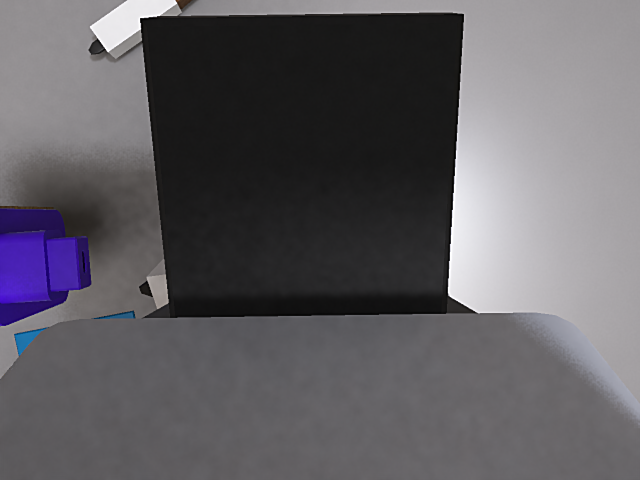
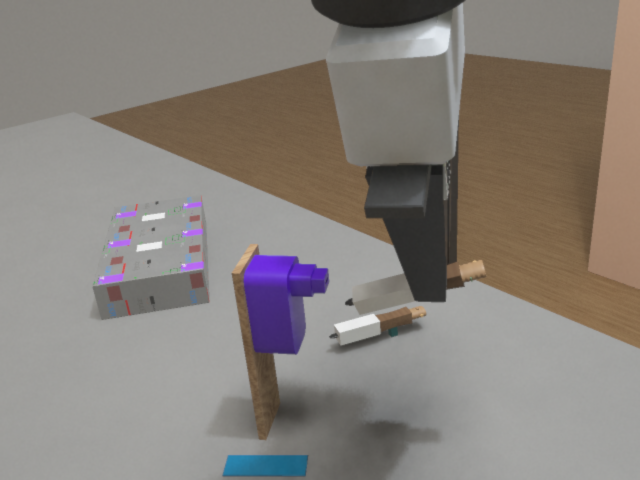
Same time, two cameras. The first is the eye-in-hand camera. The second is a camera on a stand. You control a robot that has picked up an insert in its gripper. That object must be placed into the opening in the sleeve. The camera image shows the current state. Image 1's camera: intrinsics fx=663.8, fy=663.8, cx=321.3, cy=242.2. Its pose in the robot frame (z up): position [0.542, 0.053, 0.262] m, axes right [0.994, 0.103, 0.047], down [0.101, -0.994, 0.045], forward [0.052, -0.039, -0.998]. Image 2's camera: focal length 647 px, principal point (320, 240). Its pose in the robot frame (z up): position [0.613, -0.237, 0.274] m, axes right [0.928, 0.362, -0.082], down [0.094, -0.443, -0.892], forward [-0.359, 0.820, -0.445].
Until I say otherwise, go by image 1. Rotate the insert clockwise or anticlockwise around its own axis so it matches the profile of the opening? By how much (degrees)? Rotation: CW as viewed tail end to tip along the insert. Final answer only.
clockwise, 19°
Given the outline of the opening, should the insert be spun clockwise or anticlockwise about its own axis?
clockwise
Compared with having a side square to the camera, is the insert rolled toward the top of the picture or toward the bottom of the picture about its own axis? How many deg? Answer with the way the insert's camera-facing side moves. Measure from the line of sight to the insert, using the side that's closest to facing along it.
down, 23°
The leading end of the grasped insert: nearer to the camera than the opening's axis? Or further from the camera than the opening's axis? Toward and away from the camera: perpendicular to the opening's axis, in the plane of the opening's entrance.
further
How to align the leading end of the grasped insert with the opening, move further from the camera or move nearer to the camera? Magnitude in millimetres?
nearer, 8.9 mm
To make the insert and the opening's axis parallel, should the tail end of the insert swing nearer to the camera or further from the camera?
further
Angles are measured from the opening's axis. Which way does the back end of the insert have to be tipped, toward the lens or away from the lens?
Away from the lens
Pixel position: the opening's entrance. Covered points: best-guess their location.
(84, 262)
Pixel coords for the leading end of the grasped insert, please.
(140, 289)
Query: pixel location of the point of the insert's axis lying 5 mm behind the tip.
(158, 287)
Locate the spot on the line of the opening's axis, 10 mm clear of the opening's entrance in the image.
(126, 259)
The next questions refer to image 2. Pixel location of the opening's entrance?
(326, 280)
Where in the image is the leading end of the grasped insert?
(345, 303)
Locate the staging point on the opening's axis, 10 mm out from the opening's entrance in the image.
(345, 281)
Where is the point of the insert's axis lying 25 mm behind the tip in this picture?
(391, 291)
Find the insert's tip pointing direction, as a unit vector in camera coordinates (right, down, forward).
[-0.93, 0.26, 0.25]
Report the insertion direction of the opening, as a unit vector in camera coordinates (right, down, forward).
[-0.98, -0.02, 0.22]
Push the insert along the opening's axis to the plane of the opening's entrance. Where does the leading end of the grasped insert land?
(324, 302)
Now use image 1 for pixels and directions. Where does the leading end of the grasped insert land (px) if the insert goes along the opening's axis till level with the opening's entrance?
(97, 292)
